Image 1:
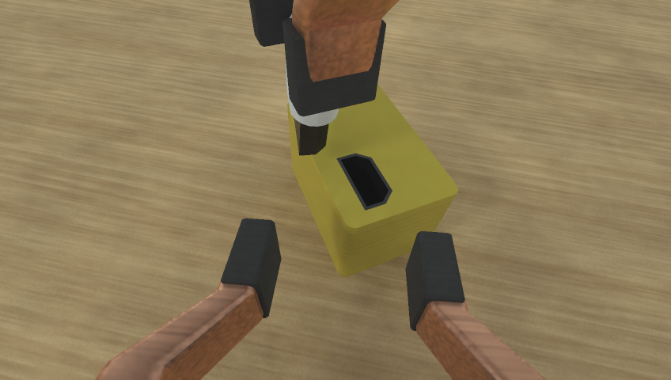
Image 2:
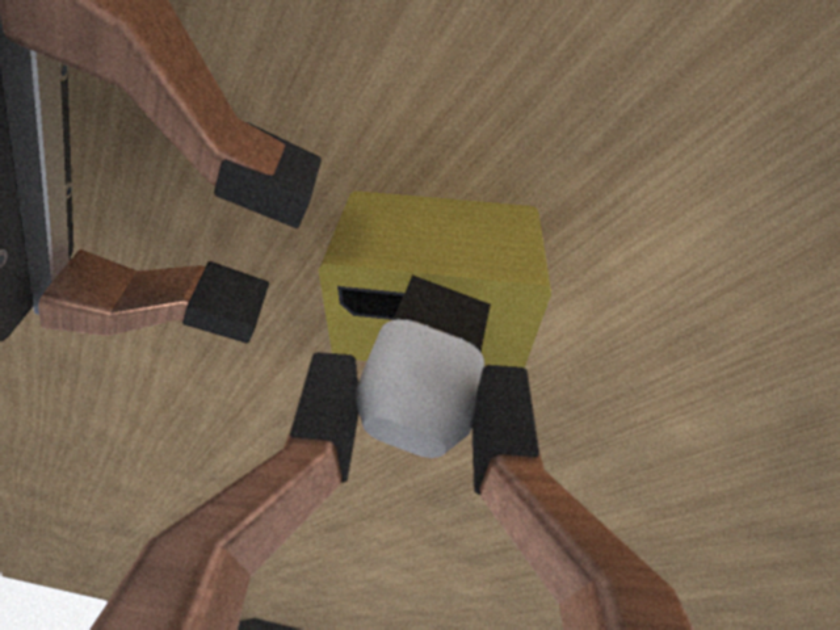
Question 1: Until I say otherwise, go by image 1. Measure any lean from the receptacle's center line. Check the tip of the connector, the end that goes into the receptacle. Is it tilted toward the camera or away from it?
Away from it
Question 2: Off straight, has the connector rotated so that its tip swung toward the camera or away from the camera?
Away from the camera
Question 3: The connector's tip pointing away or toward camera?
away
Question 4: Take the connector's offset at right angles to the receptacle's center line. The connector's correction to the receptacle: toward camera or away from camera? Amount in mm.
Toward camera, 11.9 mm.
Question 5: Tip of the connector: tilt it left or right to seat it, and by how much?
Right by 4°
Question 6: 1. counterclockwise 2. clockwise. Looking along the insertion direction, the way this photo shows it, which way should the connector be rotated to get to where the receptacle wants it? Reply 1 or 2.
1
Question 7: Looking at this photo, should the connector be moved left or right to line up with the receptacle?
It should be moved right.
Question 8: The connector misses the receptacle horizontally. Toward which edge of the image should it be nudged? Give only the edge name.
right
